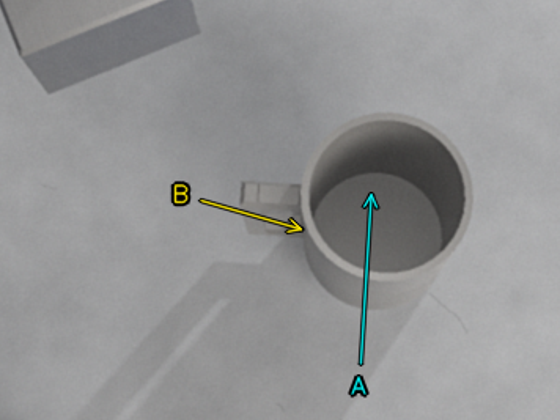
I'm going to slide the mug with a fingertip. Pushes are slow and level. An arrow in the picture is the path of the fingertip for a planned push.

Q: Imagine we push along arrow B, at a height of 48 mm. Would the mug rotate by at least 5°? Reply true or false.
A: true
